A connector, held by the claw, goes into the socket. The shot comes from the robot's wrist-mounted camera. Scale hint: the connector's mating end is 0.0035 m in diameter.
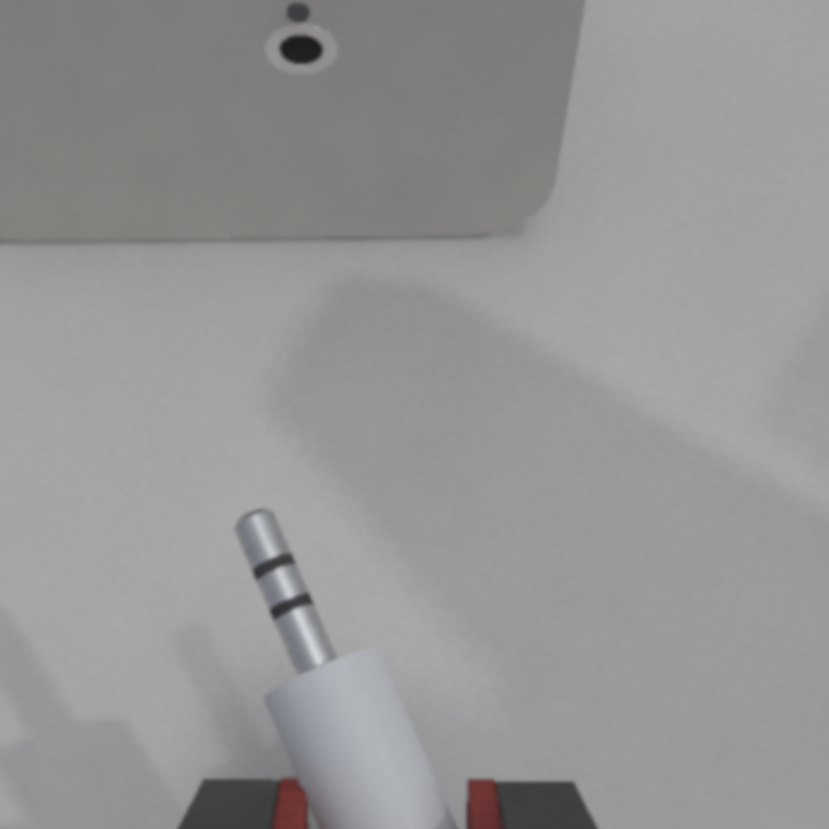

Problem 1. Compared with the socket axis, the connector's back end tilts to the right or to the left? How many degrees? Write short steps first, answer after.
Tip at [251, 515]
20 mm back along its center line: [351, 744]
If it were straight, that would be at [243, 756]
The difference has a component of 108.5 px to the right
At about 12.95 px/mm, that's 108.5 / 12.95 = 8.4 mm
Its back end leans asin(8.4 / 20) = 25° that way, so its tip points to the left
=> right, 25 degrees
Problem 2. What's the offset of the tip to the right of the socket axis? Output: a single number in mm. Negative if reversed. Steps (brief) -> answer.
Tip at [251, 515], socket at [301, 49]
Gap along the axis ≈ 44.3 mm
Pushed straight in, it lands at [266, 54]
Its miss has a component of 34.8 px to the left
Scale that way ≈ 11.37 px/mm
Offset = 34.8 / 11.37 = 3.1 mm
=> -3.1
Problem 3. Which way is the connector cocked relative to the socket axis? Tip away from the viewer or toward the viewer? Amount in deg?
toward, 10 degrees
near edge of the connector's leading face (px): [252, 510]
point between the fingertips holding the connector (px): [387, 819]
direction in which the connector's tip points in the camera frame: [-0.40, -0.91, 0.11]
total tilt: 26 degrees
